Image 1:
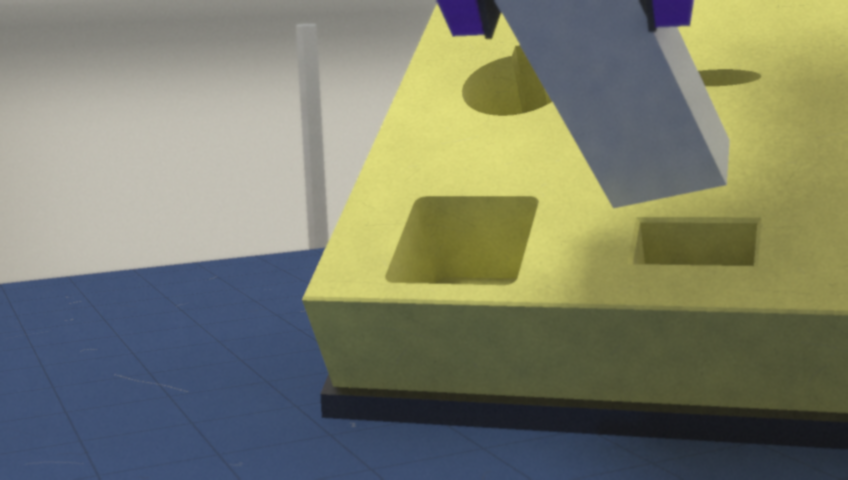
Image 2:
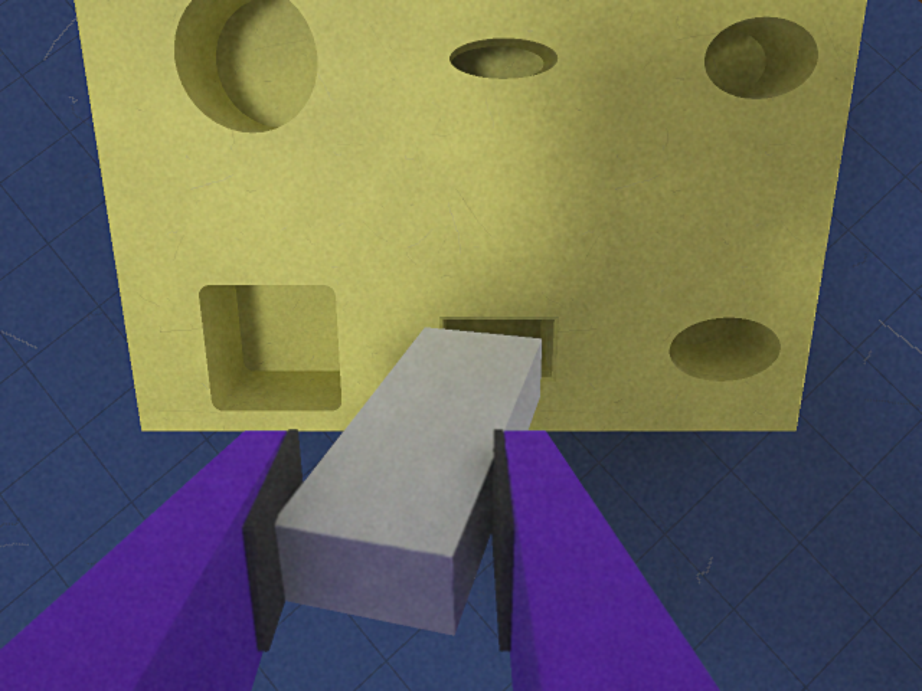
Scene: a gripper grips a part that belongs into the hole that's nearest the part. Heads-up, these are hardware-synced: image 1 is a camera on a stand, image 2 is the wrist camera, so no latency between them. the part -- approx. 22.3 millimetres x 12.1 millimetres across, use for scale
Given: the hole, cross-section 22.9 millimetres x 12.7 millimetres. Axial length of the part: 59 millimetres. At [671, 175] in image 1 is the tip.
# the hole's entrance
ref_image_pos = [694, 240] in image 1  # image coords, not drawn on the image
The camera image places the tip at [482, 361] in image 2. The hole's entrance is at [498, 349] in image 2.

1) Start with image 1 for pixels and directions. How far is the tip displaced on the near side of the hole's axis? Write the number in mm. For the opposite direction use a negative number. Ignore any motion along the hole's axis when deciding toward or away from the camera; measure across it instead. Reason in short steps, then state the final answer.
Image 1: tip at [671, 175], hole at [694, 240]
Image 2: tip at [482, 361], hole at [498, 349]
Let g be the gap along the axis, d the offset away from image 1's camera, and s the offset to the right in image 1
s ≈ -3.3 mm
In image 1 it looks 12.8 mm out along the axis: 0.76 g + 0.65 d + 0.01 s = 12.8
In image 2 it looks 1.8 mm out along the axis: 0.33 g - 0.94 d + 0.01 s = 1.8
Solving: g = 14.3 mm, d = 3.1 mm
Final answer: -3.1
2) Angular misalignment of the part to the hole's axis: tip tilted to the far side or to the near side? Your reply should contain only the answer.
far side
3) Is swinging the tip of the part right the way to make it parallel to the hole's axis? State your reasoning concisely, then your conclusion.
Tip at [671, 175]
30 mm back along its center line: [611, 58]
If it were straight, that would be at [658, 40]
The difference has a component of 48.4 px left
At about 5.79 px/mm, that's 48.4 / 5.79 = 8.4 mm
Its rear end leans asin(8.4 / 30) = 16° that way, so its tip points right
Final answer: no
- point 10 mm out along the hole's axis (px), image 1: [691, 201]
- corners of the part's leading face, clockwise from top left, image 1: [619, 165], [729, 140], [726, 185], [613, 209]
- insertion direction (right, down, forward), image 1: [0.20, 0.75, 0.63]
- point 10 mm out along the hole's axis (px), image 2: [500, 366]
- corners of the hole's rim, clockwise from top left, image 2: [443, 320], [554, 320], [552, 378], [443, 378]
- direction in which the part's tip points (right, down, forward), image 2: [0.27, -0.42, 0.87]
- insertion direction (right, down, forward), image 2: [0.00, -0.32, 0.95]
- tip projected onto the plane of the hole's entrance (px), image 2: [480, 338]
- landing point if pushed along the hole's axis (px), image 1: [676, 231]
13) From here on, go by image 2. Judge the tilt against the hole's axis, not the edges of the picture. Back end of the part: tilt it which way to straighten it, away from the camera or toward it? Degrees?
Toward the camera, 5°
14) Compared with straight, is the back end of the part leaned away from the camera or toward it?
Away from the camera
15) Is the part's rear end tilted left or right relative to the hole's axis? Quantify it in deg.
16 deg left
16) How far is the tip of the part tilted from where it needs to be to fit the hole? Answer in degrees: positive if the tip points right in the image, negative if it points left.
+16°
